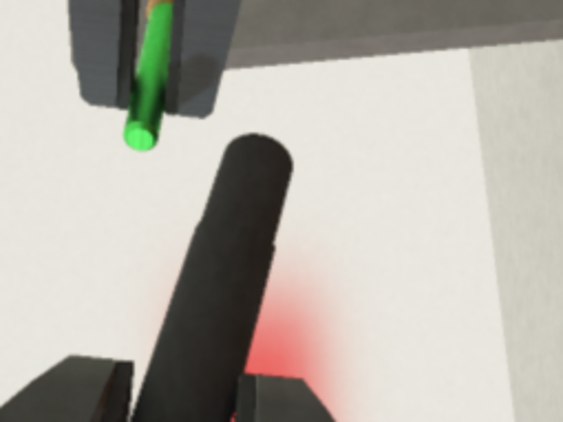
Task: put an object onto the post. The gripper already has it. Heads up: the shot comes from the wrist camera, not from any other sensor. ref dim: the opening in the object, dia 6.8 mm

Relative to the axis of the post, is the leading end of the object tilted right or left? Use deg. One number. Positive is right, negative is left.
7.1
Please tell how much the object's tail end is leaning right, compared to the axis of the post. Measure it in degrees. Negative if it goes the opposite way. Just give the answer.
-7.1
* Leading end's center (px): [258, 162]
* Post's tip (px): [140, 139]
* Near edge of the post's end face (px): [141, 129]
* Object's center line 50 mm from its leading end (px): [199, 361]
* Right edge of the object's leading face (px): [293, 170]
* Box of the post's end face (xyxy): [127, 129, 152, 150]
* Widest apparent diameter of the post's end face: 25 px
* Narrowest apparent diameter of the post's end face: 20 px
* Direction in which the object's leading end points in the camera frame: [0.14, -0.67, 0.73]
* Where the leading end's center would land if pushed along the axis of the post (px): [258, 154]
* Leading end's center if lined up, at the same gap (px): [138, 147]
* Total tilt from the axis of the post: 7.1°
